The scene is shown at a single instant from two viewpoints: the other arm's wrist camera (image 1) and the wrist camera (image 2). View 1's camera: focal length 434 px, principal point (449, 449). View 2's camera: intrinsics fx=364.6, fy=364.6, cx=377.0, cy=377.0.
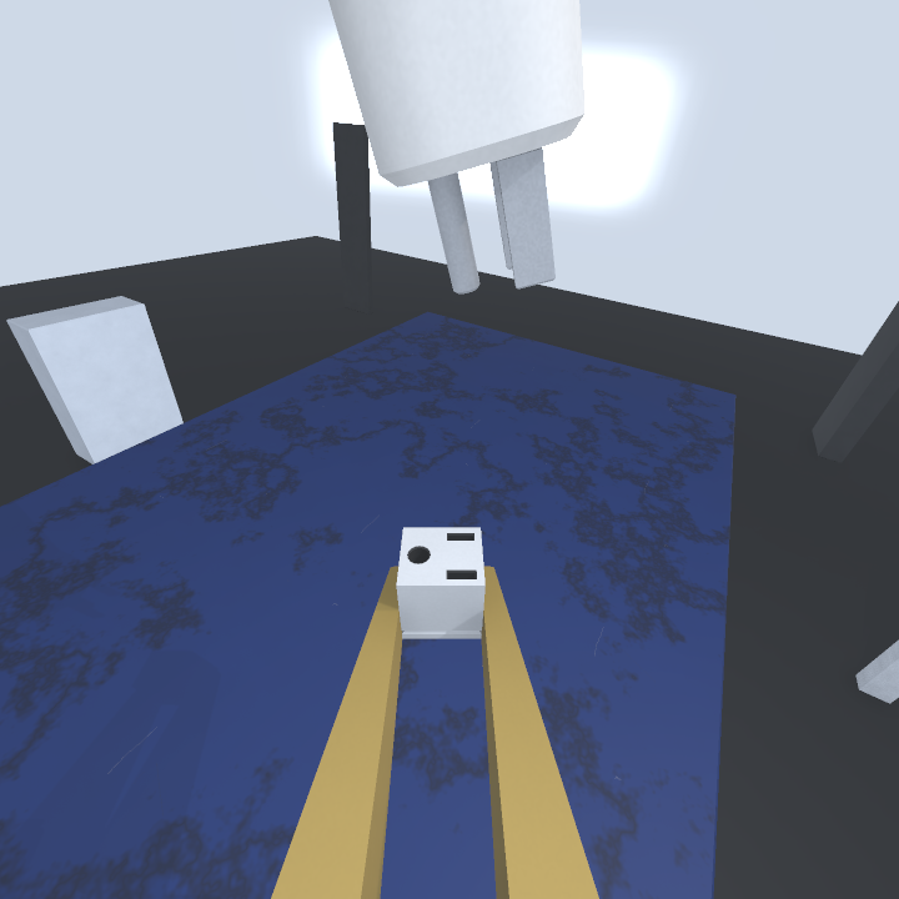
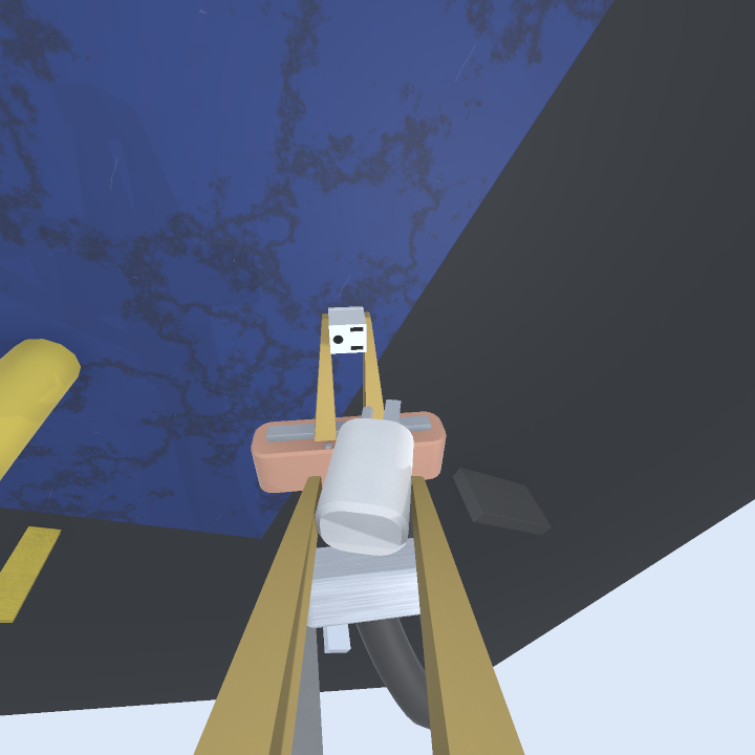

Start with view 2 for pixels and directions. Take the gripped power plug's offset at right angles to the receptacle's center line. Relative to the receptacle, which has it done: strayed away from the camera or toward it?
toward

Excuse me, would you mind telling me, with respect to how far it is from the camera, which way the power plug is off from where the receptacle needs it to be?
Too near the camera

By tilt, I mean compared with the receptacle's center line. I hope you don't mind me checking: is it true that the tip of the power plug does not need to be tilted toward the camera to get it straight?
No

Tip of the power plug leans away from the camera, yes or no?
Yes

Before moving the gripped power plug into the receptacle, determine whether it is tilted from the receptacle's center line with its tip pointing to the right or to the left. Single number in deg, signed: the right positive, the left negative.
14
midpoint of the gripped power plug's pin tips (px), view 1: (500, 281)
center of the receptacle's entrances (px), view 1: (441, 554)
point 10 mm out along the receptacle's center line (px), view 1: (441, 527)
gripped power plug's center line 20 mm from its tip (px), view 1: (476, 146)
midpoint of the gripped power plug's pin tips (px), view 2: (381, 410)
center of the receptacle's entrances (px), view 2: (348, 339)
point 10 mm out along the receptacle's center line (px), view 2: (349, 348)
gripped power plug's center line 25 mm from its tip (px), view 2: (374, 453)
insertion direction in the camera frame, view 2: [-0.12, -0.59, 0.80]
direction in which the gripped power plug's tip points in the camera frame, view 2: [0.12, -0.59, 0.80]
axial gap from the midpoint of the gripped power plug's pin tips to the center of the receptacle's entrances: 68 mm
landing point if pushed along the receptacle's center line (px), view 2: (366, 334)
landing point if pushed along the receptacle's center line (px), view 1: (482, 546)

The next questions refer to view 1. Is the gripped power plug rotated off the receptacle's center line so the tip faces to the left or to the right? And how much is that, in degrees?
14° right
